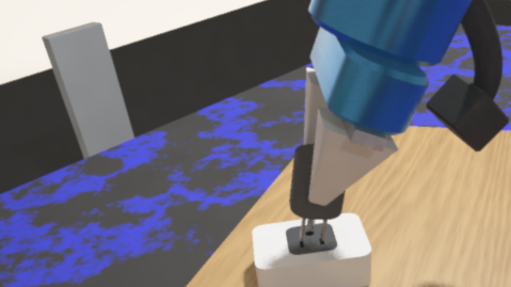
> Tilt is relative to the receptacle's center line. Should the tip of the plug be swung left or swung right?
It should be swung right.
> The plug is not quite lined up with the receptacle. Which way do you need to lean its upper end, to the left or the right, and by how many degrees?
To the left, 11°
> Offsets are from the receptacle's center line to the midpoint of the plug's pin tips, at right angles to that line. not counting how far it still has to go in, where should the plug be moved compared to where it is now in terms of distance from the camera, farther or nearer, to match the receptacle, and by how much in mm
farther, 11.0 mm
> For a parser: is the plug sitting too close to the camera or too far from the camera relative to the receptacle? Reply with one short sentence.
It is too close to the camera.
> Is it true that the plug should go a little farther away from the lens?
Yes
